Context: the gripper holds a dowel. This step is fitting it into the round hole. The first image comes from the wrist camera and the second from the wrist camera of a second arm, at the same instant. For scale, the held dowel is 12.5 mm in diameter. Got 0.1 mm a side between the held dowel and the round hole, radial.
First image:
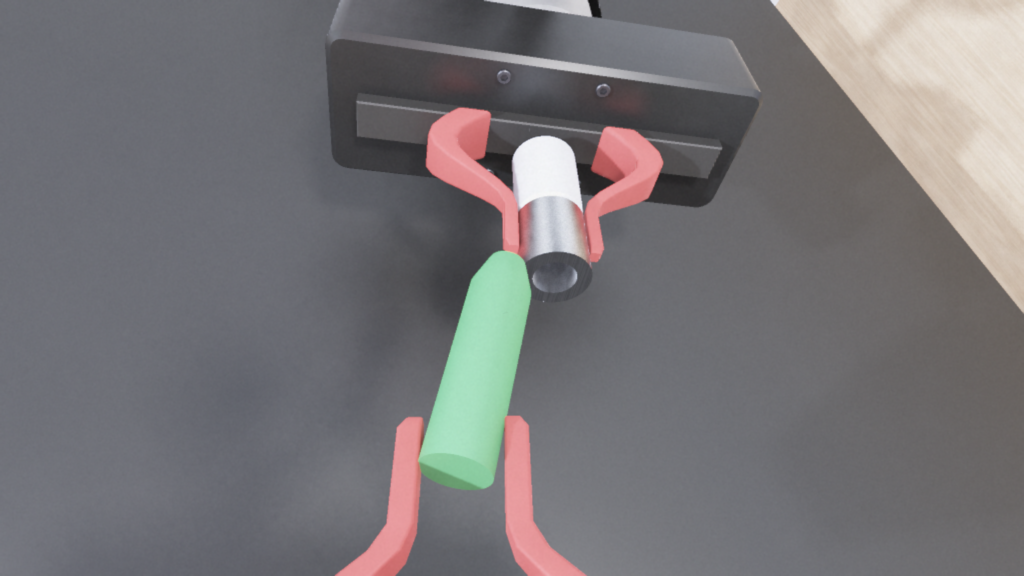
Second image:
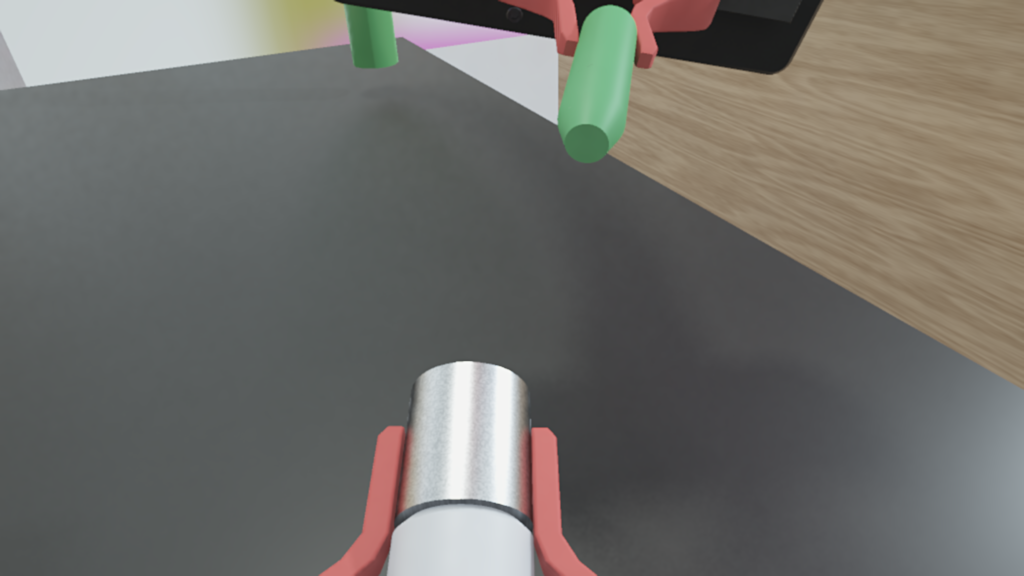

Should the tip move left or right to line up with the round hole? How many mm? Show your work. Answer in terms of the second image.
Tip at (586, 143), round hole at (470, 397)
Gap along the axis ≈ 30.0 mm
Pushed straight in, it lands at (604, 265)
Its miss has a component of 134.5 px right
Scale that way ≈ 6.18 px/mm
Offset = 134.5 / 6.18 = 21.8 mm
Final answer: 21.8 mm left
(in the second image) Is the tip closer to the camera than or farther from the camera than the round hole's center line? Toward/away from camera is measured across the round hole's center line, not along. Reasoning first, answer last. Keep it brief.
The second image: tip at (586, 143), round hole at (470, 397)
The first image: tip at (507, 264), round hole at (554, 278)
Let g be the gap along the axis, d the offset away from the second image's camera, and s the offset to the right in the second image
s ≈ 21.8 mm
In the second image it looks 44.4 mm out along the axis: 0.84 g - 0.54 d + 0.06 s = 44.4
In the first image it looks -3.9 mm out along the axis: 0.74 g + 0.64 d - 0.22 s = -3.9
Solving: g = 29.9 mm, d = -33.2 mm
Final answer: closer
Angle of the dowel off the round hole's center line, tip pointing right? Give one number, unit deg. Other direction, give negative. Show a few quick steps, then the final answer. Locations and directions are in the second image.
Tip at (586, 143)
30 mm back along its center line: (602, 67)
If it were straight, that would be at (574, 61)
The difference has a component of 27.7 px right
At about 4.82 px/mm, that's 27.7 / 4.82 = 5.7 mm
Its rear end leans asin(5.7 / 30) = 11° that way, so its tip points left
Final answer: -11
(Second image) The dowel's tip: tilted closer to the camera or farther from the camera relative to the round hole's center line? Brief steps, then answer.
Tip at (586, 143)
30 mm back along its center line: (602, 67)
If it were straight, that would be at (574, 61)
The difference has a component of 5.8 px farther from the camera
At about 4.55 px/mm, that's 5.8 / 4.55 = 1.3 mm
Its rear end leans asin(1.3 / 30) = 2° that way, so its tip points closer to the camera
Final answer: closer
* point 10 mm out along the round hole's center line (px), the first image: (557, 304)
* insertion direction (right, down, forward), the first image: [-0.03, -0.74, 0.67]
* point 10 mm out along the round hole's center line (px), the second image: (473, 353)
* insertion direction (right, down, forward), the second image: [0.00, 0.73, -0.68]
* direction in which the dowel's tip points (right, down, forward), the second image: [-0.19, 0.69, -0.69]
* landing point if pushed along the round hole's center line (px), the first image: (504, 175)
